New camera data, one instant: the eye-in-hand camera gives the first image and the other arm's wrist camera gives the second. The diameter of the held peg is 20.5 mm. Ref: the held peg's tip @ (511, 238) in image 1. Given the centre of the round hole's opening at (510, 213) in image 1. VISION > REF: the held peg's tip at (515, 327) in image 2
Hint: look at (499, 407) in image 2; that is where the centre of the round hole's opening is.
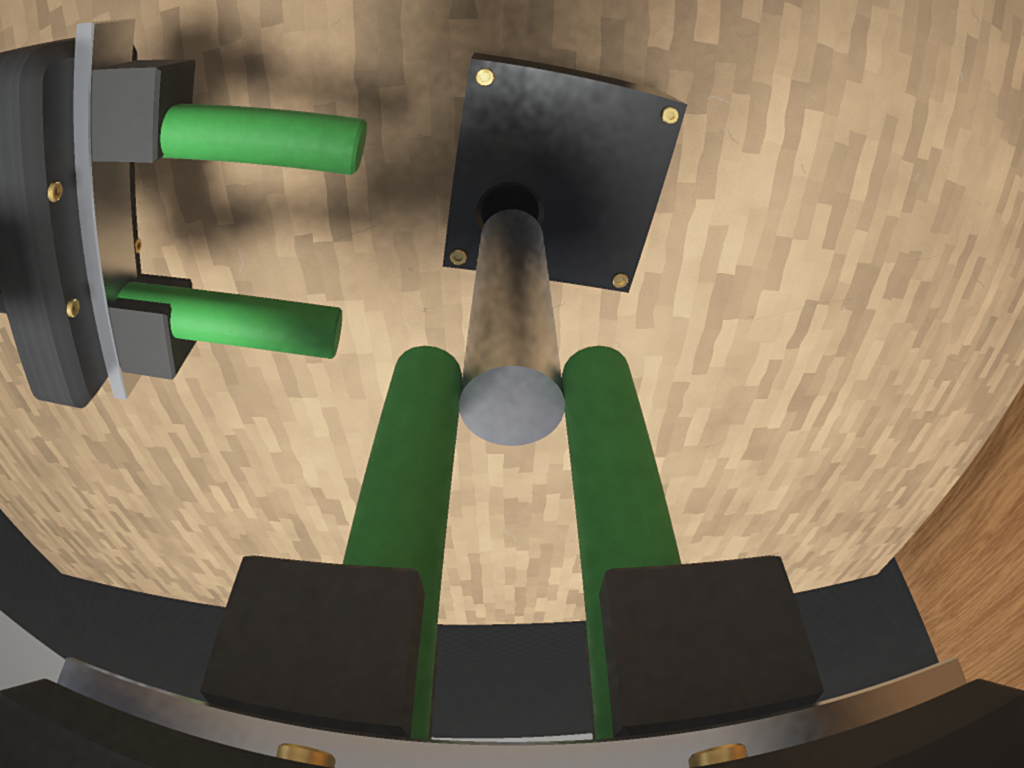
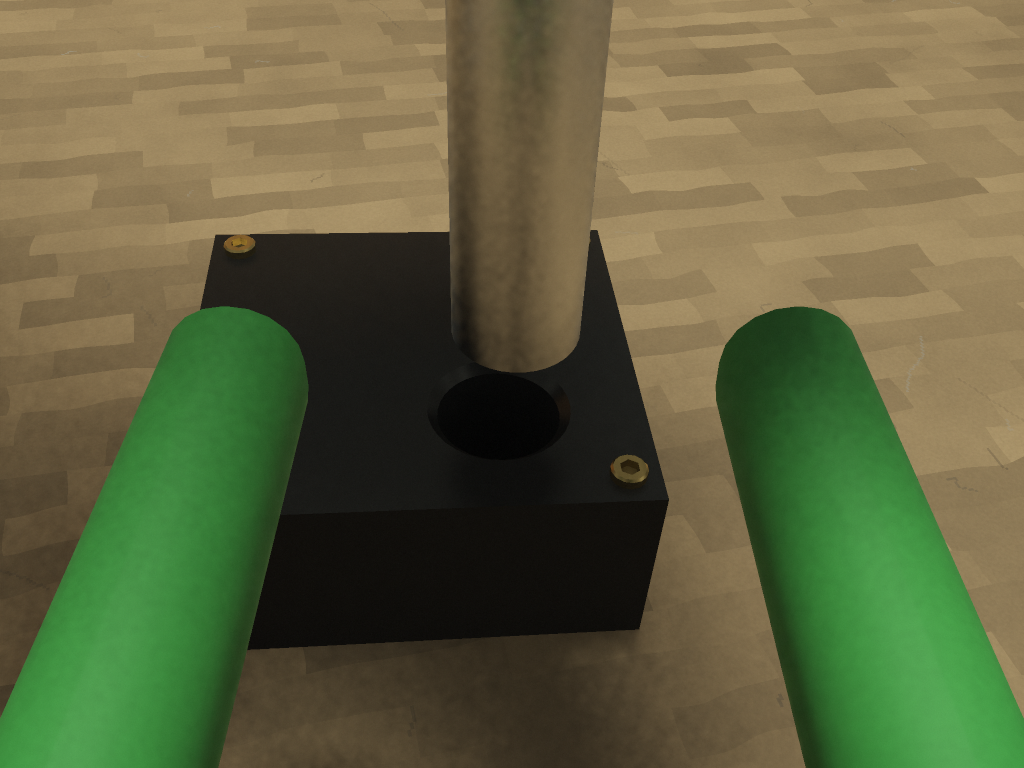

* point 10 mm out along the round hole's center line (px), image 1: (511, 224)
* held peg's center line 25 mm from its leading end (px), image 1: (511, 270)
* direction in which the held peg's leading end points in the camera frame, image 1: [0.00, -0.62, 0.78]
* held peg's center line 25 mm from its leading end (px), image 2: (521, 196)
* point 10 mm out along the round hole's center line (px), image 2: (501, 363)
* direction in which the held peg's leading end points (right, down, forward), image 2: [-0.03, 0.71, 0.71]
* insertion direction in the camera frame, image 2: [-0.05, 0.73, 0.68]
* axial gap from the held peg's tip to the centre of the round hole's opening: 17.2 mm
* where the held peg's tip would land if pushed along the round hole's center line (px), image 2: (510, 405)
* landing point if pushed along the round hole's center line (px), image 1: (510, 219)

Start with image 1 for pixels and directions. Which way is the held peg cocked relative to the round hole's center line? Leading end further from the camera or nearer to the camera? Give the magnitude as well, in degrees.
further, 2°

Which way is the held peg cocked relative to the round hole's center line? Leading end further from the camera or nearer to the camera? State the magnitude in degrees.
further, 2°

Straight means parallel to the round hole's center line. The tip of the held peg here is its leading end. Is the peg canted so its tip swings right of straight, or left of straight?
Right

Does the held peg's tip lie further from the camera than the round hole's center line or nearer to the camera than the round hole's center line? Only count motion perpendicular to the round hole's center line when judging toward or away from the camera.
further

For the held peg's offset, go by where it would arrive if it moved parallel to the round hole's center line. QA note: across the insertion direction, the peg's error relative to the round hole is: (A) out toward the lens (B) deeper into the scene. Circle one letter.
B

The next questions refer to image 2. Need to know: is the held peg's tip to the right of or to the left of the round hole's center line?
right

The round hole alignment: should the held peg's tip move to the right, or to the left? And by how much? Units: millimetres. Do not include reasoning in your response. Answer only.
left, 2.0 mm
